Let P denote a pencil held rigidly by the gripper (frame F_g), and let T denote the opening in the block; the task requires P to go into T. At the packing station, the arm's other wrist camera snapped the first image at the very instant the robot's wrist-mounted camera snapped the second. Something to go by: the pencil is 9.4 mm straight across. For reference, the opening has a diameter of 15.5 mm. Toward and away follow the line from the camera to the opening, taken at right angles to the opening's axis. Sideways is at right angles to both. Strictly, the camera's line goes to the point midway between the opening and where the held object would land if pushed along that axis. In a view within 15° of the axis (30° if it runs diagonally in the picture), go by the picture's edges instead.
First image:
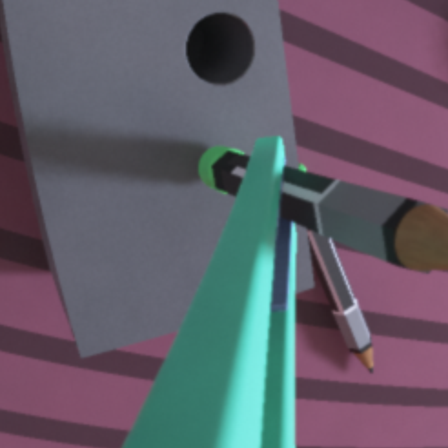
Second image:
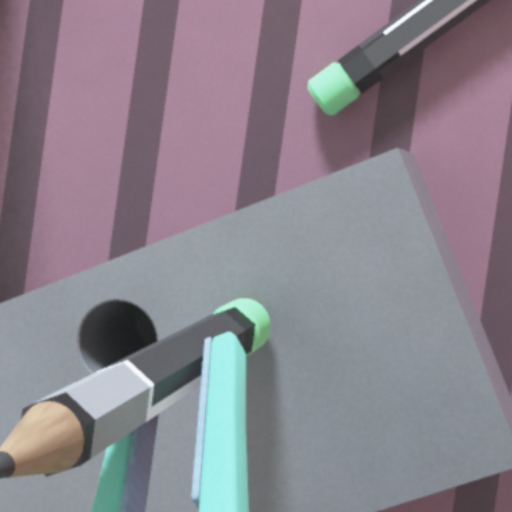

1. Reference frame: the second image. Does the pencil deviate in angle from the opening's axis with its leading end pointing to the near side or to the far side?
Near side

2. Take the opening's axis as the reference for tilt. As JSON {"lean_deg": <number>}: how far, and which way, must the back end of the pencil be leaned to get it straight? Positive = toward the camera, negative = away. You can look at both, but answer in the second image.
{"lean_deg": 6}

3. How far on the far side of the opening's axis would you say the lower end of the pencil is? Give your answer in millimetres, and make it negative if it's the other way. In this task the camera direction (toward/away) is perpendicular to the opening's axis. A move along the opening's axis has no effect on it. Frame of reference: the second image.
-24.1

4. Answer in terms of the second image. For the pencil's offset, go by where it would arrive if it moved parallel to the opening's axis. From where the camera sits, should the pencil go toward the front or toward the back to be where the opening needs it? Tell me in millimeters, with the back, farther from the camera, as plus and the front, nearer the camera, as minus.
+24.1 mm

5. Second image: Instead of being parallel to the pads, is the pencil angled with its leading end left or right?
Right
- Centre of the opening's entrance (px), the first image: x=220, y=48
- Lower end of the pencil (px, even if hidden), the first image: x=218, y=167
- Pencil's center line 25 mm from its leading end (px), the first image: x=262, y=183
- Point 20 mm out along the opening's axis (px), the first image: x=257, y=54
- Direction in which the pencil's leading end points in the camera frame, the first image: [-0.44, 0.01, 0.90]
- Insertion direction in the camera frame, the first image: [-0.46, -0.09, 0.88]
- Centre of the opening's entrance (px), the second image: x=117, y=342
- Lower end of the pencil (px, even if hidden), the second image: x=246, y=323
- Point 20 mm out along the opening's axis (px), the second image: x=78, y=360
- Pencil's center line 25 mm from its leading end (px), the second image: x=199, y=351
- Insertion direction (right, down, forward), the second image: [0.23, 0.01, 0.97]
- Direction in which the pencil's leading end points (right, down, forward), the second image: [0.32, -0.03, 0.95]
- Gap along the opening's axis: 1.6 mm
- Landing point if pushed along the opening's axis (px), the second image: x=248, y=322
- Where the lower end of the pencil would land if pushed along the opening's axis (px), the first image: x=215, y=165

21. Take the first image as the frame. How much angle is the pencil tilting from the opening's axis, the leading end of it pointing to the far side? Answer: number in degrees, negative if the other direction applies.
3

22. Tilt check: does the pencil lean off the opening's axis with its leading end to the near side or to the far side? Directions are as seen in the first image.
Far side
